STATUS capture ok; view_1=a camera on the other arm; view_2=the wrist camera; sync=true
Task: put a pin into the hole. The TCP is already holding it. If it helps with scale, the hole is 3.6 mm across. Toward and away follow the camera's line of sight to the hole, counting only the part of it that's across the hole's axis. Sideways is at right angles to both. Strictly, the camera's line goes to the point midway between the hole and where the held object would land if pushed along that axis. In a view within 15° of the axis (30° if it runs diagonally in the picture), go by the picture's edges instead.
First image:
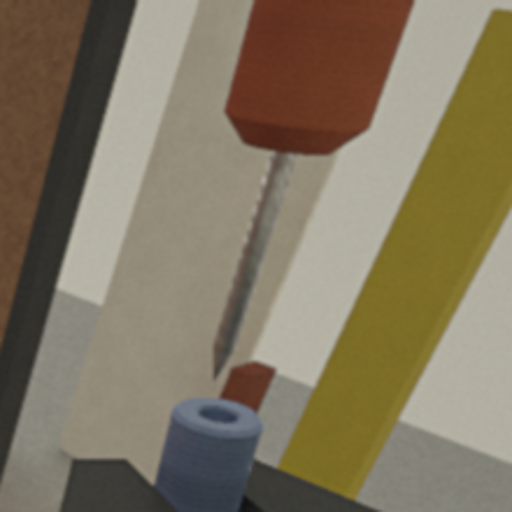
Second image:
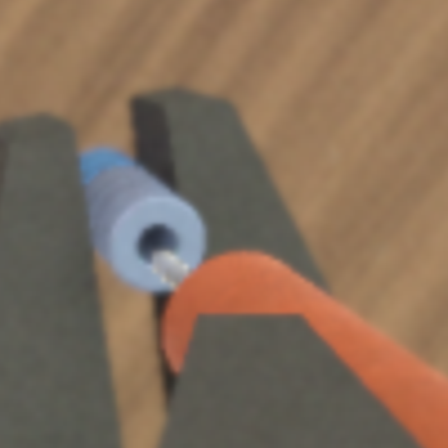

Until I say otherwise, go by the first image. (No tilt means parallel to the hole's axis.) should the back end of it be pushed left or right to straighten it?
left
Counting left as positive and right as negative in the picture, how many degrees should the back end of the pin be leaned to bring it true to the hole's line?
2°
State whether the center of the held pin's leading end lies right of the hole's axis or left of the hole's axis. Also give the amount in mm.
left, 1.1 mm
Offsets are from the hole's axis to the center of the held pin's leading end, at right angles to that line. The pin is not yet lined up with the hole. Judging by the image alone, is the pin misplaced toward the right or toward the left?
Toward the left
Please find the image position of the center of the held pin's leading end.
(214, 380)
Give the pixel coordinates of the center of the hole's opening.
(218, 413)
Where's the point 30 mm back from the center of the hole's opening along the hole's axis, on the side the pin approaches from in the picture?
(323, 33)
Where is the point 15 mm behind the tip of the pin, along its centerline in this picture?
(268, 205)
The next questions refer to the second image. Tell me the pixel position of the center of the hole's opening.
(157, 245)
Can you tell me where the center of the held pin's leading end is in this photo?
(153, 254)
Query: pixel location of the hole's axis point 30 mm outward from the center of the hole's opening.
(264, 347)
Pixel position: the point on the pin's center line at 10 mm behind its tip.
(189, 285)
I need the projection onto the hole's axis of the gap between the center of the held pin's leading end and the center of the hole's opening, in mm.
3.2 mm
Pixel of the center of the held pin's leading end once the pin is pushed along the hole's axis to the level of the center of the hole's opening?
(144, 245)
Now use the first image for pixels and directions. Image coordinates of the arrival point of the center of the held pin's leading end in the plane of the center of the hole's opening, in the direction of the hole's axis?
(205, 412)
